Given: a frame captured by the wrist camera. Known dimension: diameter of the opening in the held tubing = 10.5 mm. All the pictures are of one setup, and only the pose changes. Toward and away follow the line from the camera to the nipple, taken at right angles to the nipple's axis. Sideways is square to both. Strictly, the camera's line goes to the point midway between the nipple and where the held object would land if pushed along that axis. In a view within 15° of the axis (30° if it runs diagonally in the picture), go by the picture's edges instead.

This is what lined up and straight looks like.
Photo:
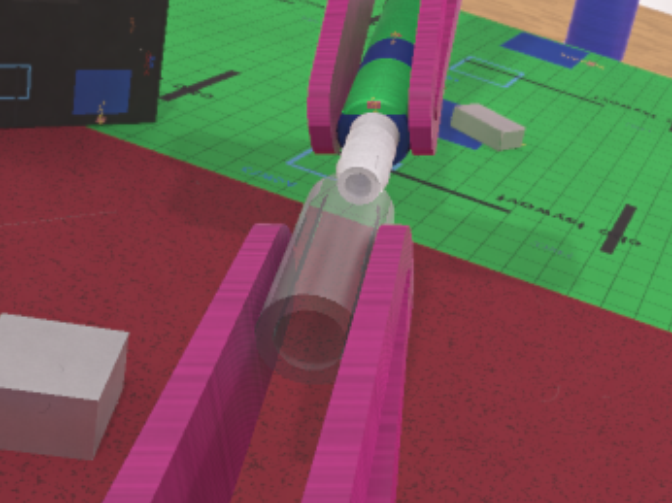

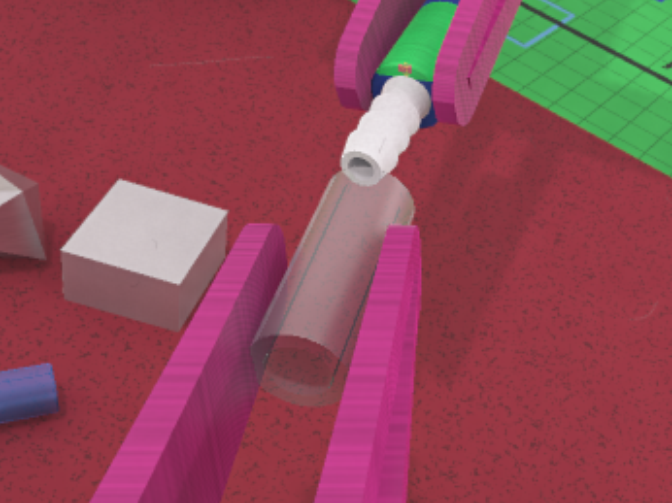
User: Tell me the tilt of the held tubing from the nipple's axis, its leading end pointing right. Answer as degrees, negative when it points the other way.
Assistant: -6
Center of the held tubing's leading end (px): (371, 201)
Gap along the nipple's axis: 8 mm

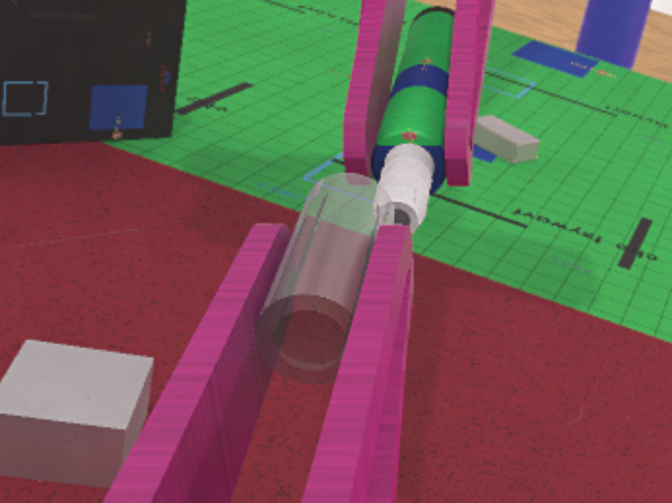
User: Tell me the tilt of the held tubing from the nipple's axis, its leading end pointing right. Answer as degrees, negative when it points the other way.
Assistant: 0
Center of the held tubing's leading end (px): (350, 211)
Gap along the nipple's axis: 5 mm

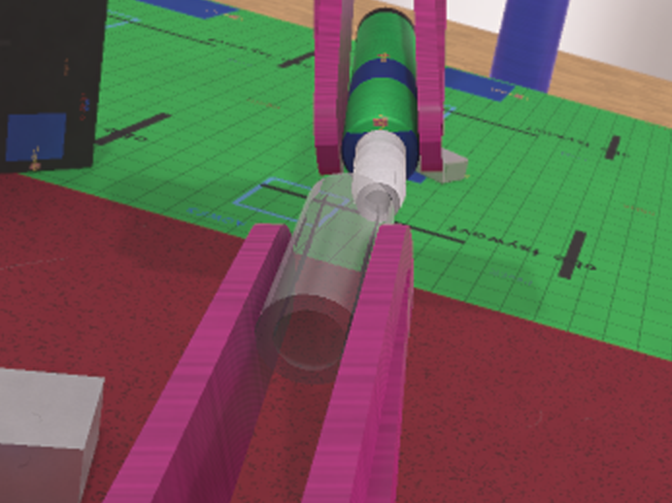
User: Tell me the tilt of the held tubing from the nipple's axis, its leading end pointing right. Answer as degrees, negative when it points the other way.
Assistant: 6
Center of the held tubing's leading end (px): (350, 211)
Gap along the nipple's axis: 4 mm

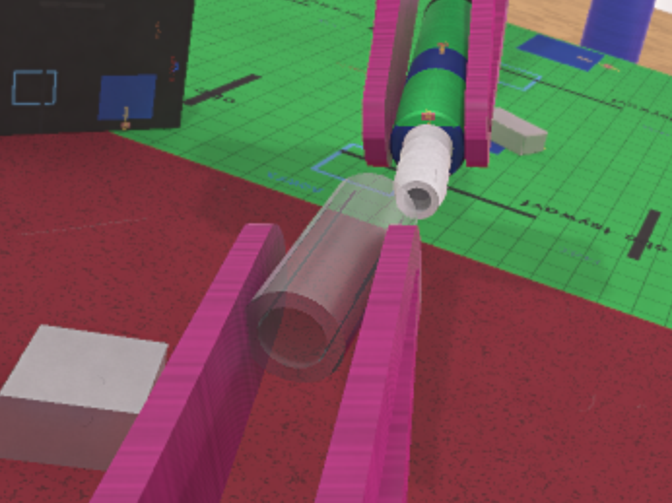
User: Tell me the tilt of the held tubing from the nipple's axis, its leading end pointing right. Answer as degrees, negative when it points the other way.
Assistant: 10
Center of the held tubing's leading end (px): (374, 212)
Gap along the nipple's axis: 6 mm

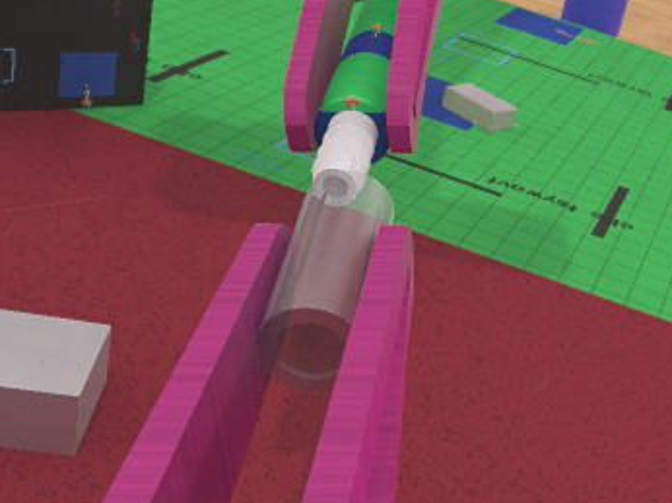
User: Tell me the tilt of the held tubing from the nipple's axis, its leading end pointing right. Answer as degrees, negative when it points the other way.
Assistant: -1
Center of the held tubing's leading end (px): (349, 208)
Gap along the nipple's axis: 8 mm

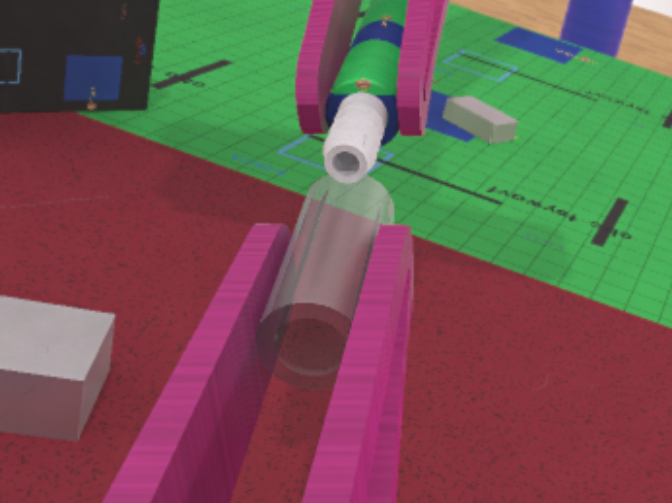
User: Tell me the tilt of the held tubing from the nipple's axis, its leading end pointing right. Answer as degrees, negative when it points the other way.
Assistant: -1
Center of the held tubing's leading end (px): (350, 209)
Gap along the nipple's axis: 12 mm

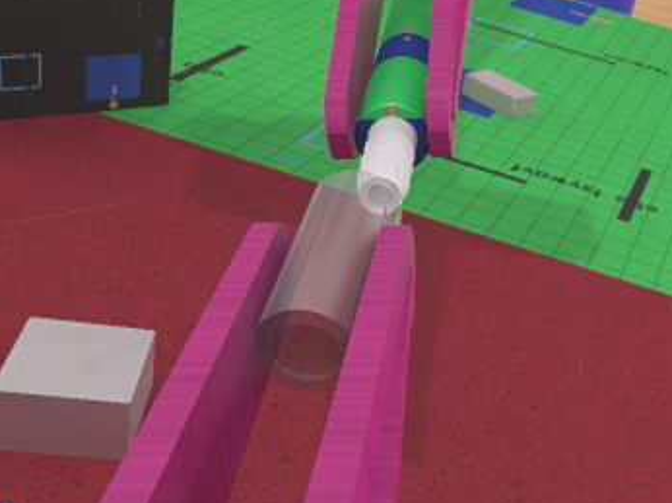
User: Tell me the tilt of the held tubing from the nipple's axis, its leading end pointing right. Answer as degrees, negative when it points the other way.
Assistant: 3
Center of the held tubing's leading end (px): (357, 207)
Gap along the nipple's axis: 10 mm
